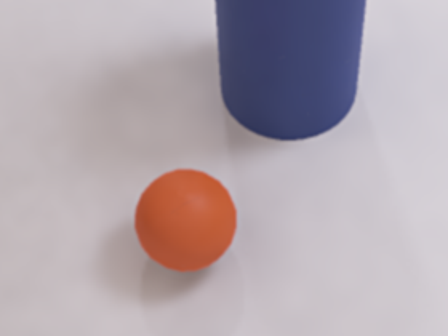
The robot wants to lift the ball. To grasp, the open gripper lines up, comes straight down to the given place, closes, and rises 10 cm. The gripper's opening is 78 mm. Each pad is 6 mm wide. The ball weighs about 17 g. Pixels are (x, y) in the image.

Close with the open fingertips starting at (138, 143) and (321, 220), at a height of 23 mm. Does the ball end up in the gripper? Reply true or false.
false
